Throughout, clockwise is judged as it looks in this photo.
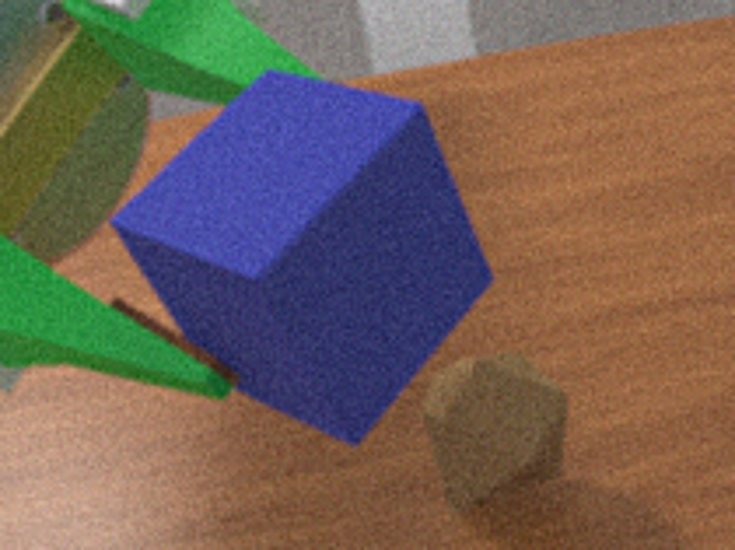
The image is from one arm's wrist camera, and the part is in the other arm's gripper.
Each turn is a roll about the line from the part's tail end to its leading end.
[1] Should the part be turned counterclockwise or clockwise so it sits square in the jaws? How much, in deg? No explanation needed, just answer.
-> Counterclockwise, 15 degrees
